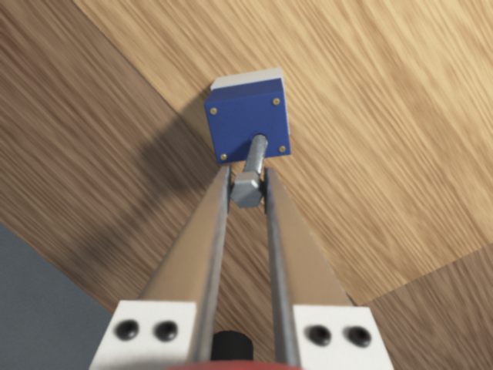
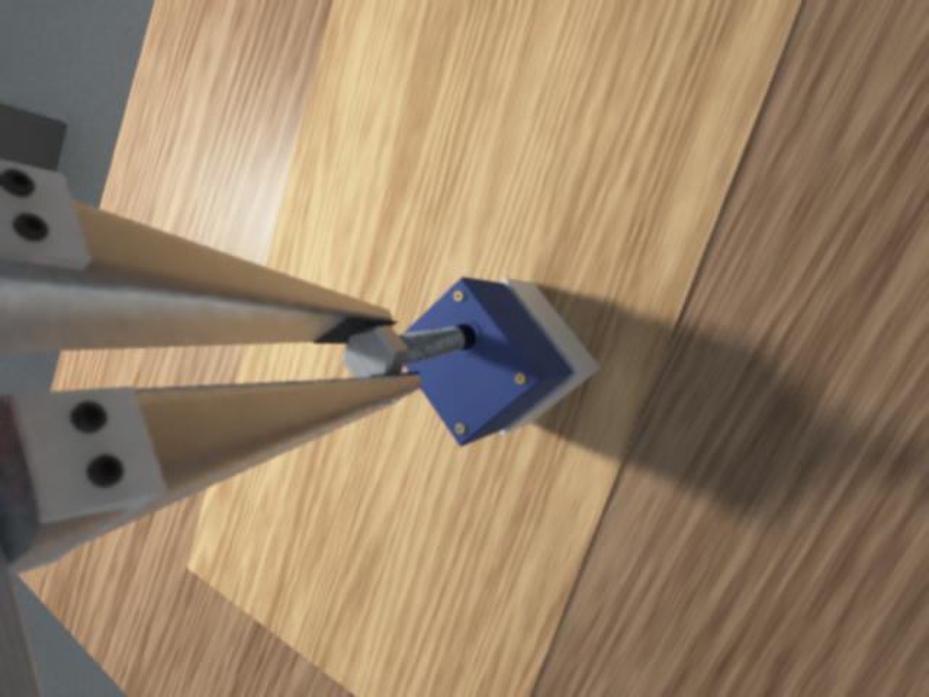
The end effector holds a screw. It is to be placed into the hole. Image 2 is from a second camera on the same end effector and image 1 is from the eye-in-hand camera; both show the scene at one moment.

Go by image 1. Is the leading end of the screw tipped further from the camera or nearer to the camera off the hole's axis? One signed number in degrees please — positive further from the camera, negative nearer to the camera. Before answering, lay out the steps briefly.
Leading end at (259, 141)
50 mm back along its center line: (249, 180)
If it were straight, that would be at (258, 176)
The difference has a component of 4.2 px further from the camera
At about 1.74 px/mm, that's 4.2 / 1.74 = 2.4 mm
Its tail end leans asin(2.4 / 50) = 3° that way, so its leading end points nearer to the camera
So: -3

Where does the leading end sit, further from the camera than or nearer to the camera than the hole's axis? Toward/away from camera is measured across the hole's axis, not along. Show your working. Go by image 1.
Image 1: leading end at (259, 141), hole at (259, 141)
Image 2: leading end at (452, 339), hole at (464, 337)
Let g be the gap along the axis, d the offset away from image 1's camera, and s the offset to the right in image 1
s ≈ 0.1 mm
In image 1 it looks 0.3 mm out along the axis: 0.36 g + 0.93 d = 0.3
In image 2 it looks 4.4 mm out along the axis: 0.44 g - 0.81 d + 0.39 s = 4.4
Solving: g = 6.1 mm, d = -2.1 mm
So: nearer

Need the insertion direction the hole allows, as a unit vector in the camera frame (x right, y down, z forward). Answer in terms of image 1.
[0.06, -0.47, 0.88]

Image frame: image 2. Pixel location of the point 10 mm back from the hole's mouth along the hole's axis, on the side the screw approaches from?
(452, 337)

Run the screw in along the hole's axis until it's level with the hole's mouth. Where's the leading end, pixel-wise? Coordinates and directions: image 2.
(460, 339)

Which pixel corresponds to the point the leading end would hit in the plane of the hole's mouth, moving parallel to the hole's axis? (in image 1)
(259, 138)
